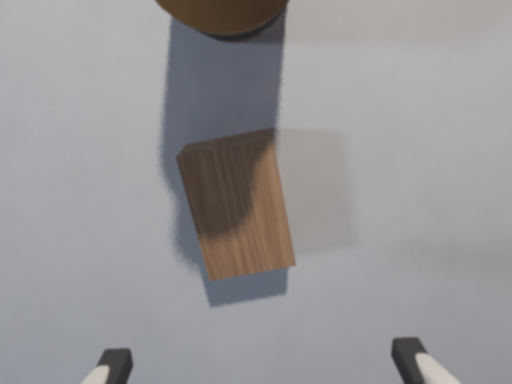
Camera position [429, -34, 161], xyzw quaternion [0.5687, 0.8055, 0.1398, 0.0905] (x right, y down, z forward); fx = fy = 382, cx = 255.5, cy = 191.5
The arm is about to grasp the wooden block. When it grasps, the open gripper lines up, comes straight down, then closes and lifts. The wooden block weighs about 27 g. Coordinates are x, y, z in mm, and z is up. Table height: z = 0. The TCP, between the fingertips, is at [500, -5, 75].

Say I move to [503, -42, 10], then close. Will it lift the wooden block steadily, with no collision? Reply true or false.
false

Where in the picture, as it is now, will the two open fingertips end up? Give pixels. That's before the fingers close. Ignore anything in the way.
[91, 226] and [258, 220]

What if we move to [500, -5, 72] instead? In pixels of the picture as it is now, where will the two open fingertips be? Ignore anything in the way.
[136, 348] and [387, 339]

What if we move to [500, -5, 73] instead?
[134, 353] and [389, 343]
